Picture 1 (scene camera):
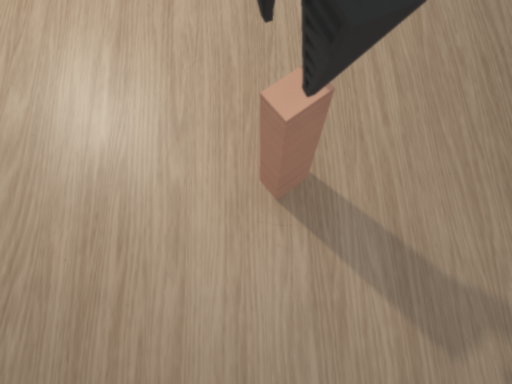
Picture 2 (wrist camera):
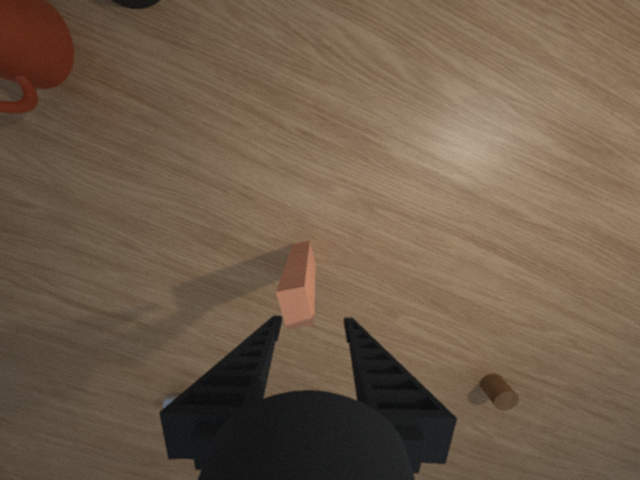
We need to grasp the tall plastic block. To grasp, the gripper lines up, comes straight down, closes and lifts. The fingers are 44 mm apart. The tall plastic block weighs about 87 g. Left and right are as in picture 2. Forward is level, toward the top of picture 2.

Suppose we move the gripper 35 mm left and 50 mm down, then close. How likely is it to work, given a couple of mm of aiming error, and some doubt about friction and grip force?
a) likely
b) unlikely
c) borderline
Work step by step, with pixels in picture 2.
Open fingertips: (252, 286) and (300, 287)
Their height above the table: 92 mm
Way in: a finger hits the tall plastic block at (298, 306).
Answer: b
